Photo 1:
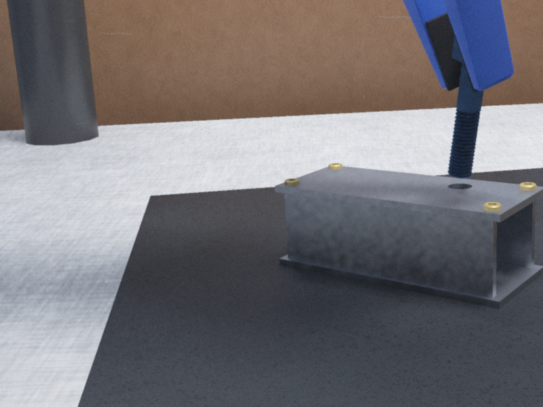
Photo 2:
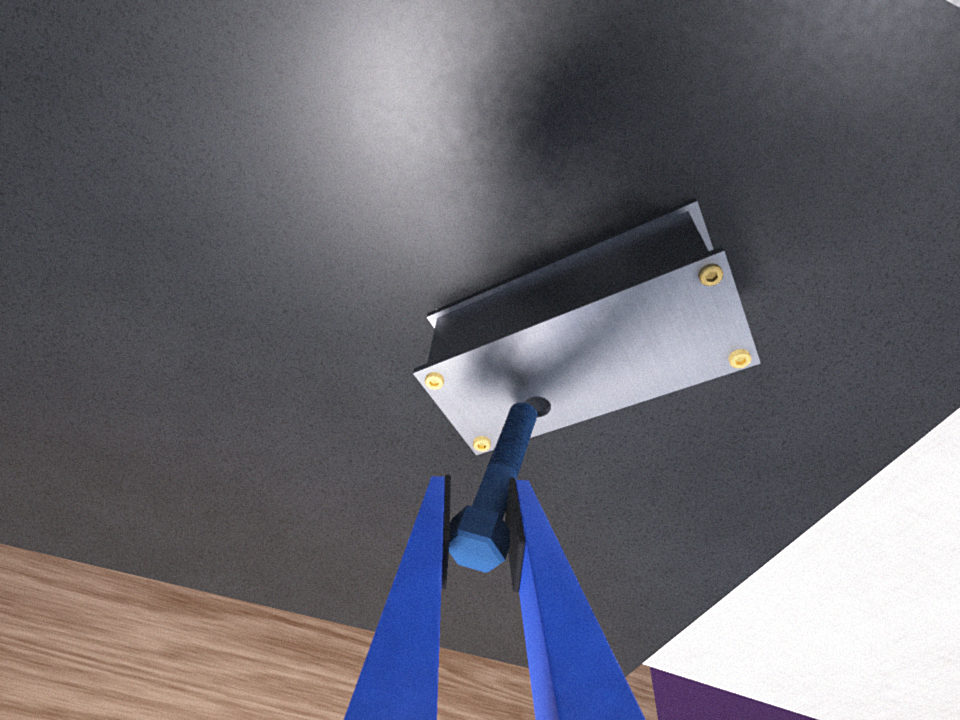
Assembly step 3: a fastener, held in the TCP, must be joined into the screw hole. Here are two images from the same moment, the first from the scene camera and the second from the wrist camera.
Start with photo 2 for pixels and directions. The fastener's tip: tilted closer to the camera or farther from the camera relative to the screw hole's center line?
Farther
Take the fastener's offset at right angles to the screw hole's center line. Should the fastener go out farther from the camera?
Yes
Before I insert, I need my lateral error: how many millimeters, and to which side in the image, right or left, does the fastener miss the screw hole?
5 mm, left
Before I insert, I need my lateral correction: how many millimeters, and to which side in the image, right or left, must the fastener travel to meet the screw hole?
5 mm, right
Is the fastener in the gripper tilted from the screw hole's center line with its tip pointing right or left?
Right
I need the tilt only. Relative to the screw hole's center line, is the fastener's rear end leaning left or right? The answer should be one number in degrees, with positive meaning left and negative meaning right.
+13
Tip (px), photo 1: (459, 173)
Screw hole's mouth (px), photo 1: (459, 186)
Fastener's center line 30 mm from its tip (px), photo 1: (468, 105)
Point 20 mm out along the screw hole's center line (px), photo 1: (459, 139)
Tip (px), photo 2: (523, 412)
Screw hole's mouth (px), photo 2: (536, 407)
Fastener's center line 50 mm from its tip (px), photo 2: (481, 528)
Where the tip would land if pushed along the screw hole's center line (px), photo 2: (523, 399)
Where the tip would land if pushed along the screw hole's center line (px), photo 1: (459, 189)
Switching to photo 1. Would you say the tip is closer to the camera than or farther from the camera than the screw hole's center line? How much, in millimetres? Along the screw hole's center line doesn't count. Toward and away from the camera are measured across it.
Closer, 6 mm
